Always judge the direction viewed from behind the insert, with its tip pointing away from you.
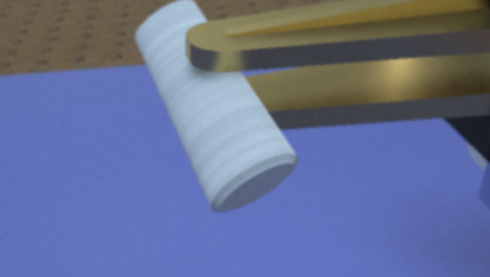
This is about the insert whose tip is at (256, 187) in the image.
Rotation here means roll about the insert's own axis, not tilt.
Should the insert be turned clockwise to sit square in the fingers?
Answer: no
